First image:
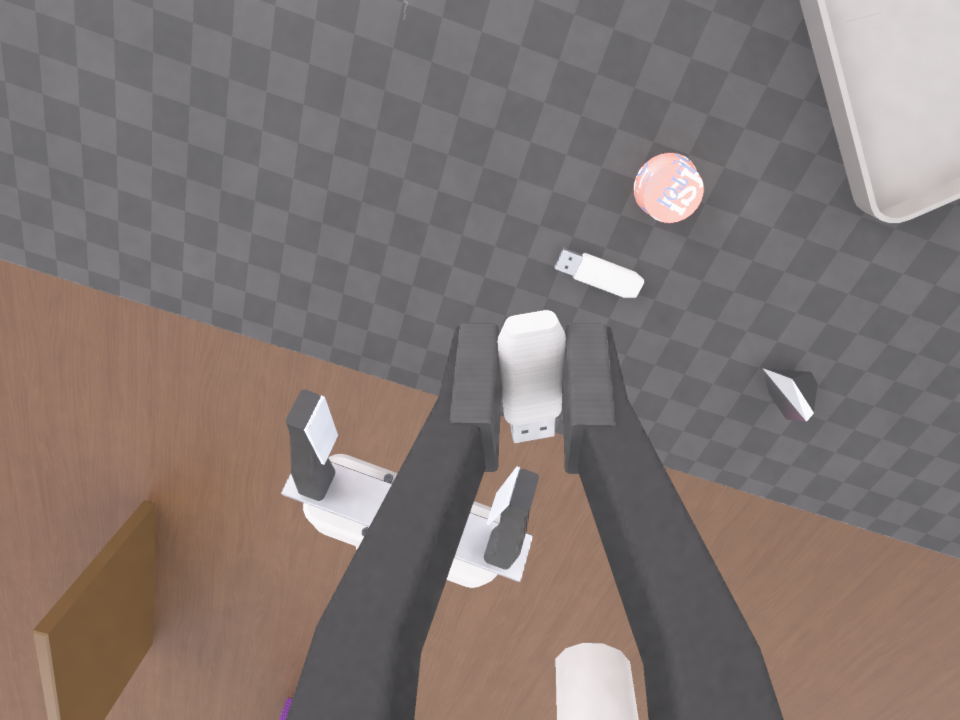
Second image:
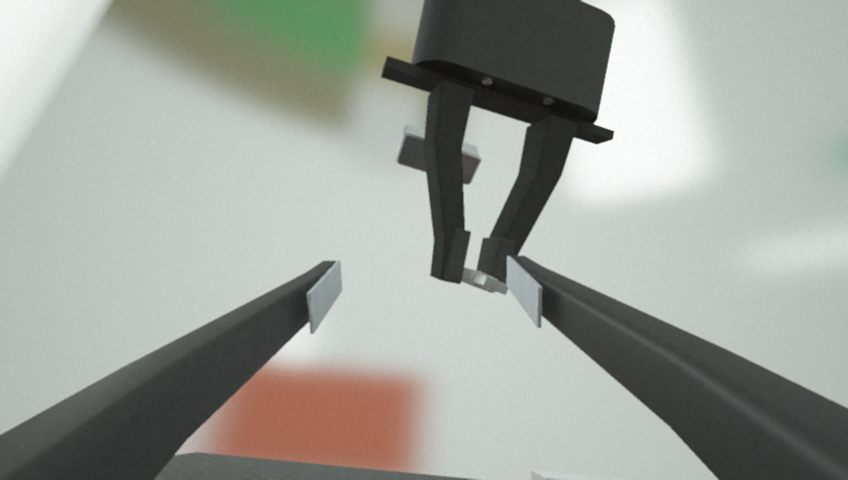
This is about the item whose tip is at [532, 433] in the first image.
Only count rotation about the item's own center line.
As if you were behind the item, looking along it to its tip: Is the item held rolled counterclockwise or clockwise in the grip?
Counterclockwise
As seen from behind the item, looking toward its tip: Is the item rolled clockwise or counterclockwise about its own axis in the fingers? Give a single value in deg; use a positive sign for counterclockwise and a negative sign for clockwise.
12
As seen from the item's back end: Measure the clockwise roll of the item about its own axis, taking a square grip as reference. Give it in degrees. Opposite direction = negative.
-12
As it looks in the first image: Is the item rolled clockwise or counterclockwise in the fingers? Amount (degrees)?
Counterclockwise, 12 degrees
